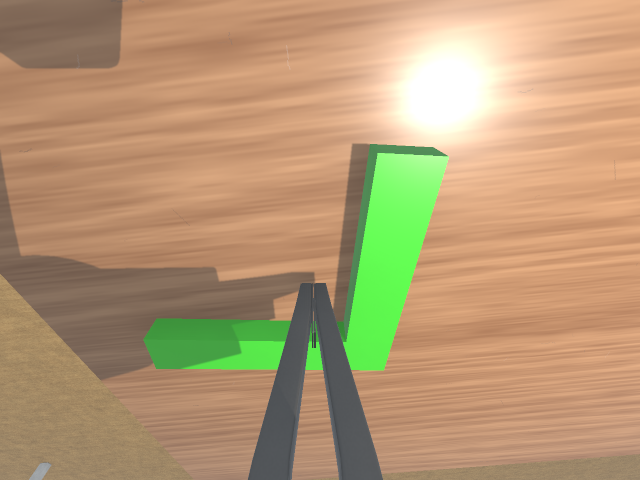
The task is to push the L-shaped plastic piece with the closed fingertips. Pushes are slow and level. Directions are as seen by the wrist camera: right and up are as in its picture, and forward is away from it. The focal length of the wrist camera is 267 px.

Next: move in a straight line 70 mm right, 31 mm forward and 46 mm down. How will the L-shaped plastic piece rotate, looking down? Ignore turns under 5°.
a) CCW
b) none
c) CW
c
